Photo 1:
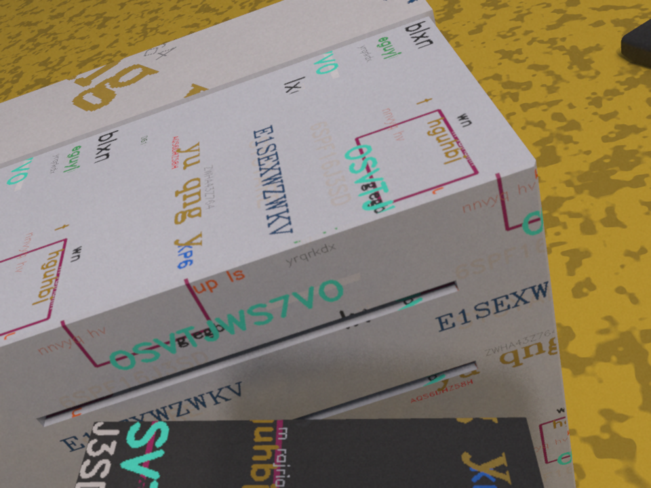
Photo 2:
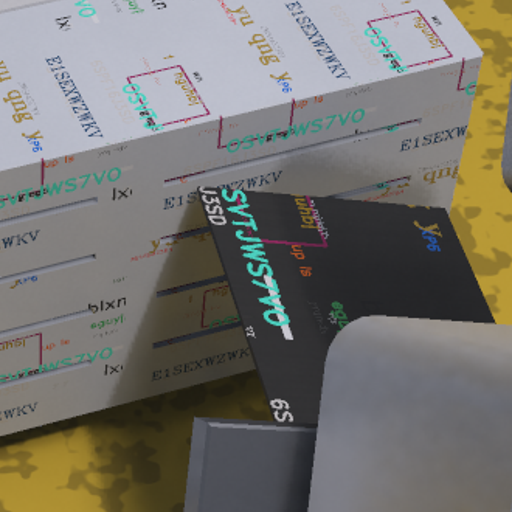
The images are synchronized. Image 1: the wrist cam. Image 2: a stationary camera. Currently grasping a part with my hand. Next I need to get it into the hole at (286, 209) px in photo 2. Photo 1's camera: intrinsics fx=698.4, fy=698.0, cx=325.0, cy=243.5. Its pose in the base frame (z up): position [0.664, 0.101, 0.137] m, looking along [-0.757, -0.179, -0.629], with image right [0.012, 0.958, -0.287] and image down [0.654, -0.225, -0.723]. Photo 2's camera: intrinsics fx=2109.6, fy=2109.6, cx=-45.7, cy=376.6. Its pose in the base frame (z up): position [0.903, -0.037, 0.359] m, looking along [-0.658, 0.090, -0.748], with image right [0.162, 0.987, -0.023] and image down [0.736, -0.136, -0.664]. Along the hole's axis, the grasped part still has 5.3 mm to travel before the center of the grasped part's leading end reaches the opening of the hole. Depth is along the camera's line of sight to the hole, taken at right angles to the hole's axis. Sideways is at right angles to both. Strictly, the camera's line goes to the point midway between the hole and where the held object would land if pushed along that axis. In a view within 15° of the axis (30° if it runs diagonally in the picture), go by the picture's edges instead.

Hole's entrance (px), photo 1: [285, 426]
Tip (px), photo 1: [309, 420]
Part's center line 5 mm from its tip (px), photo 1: [308, 455]
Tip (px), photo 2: [322, 198]
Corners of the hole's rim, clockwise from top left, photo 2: [162, 237], [408, 175], [407, 182], [162, 243]
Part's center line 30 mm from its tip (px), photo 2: [364, 305]
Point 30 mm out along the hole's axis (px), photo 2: [349, 311]
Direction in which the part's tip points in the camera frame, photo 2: [-0.15, -0.74, 0.66]
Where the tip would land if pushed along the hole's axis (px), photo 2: [311, 180]
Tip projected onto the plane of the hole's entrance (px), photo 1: [303, 387]
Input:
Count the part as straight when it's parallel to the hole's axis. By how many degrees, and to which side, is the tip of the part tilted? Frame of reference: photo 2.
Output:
8° to the right
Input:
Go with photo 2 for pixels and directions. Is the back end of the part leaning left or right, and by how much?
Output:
Left, 8°
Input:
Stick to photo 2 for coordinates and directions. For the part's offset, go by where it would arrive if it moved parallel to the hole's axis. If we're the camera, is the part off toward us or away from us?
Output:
toward us
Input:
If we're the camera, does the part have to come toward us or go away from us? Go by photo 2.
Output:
away from us
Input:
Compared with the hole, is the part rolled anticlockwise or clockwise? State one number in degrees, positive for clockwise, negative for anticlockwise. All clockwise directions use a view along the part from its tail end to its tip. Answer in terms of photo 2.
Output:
16
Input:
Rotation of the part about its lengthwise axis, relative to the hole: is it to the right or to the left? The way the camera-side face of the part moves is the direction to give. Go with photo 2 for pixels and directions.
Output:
Right
